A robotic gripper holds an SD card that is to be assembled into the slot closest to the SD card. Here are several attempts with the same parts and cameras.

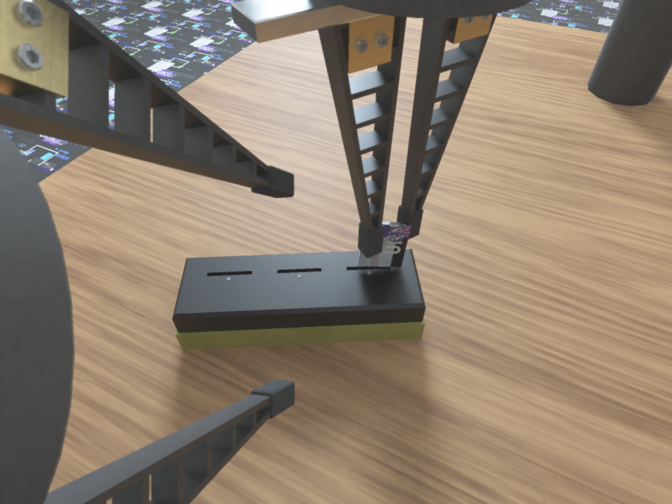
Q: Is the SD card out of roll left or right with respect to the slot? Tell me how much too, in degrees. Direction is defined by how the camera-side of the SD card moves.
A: 2° left

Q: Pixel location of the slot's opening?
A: [368, 267]

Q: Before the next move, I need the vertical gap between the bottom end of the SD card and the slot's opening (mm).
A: 1.5

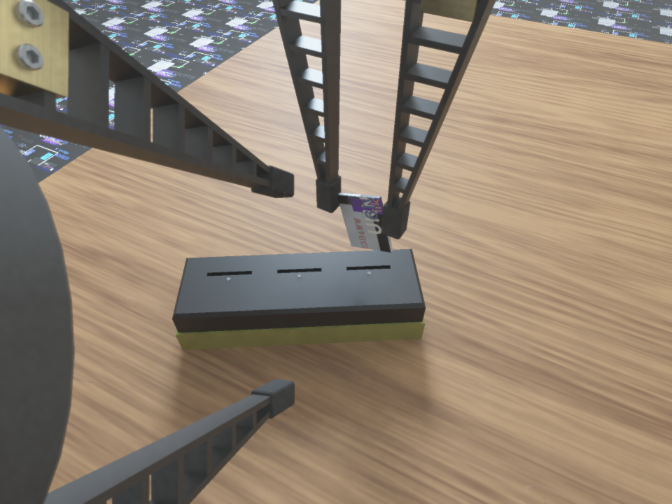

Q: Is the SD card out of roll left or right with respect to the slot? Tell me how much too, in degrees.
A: 34° left

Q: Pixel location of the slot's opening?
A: [368, 267]

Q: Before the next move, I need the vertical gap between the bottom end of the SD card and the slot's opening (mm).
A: 18.7

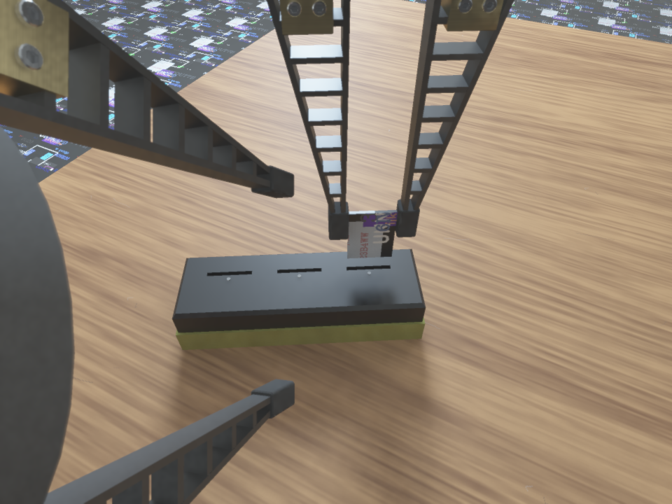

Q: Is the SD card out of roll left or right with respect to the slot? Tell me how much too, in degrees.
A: 0°

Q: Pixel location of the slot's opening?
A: [368, 267]

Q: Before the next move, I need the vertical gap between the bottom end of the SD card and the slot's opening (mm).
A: 9.2

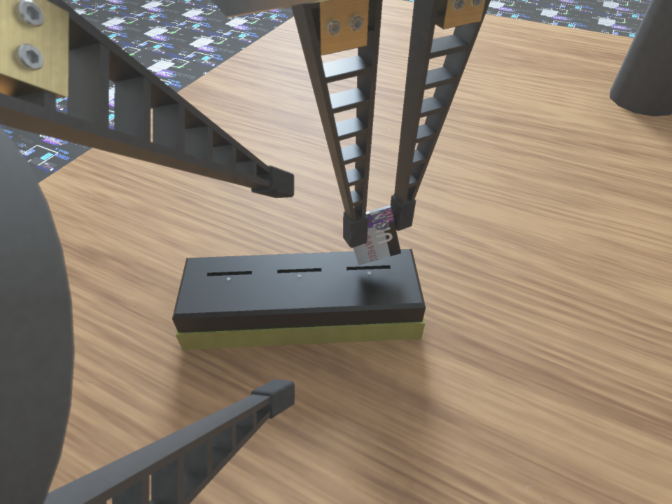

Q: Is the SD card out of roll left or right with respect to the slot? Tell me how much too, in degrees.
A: 5° right

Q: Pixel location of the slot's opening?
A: [368, 267]

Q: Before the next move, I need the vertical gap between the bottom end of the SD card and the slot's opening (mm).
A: 6.2
